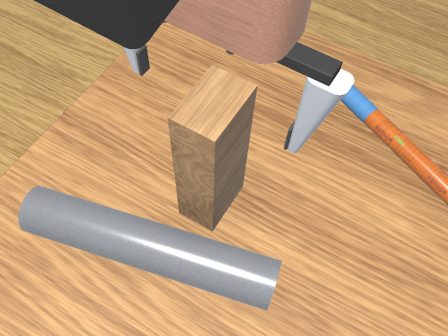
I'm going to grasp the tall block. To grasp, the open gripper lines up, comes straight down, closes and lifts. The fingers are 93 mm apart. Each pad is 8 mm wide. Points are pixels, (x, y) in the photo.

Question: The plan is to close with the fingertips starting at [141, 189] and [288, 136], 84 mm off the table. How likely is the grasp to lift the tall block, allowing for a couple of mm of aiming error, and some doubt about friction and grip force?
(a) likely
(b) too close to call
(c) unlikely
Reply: c
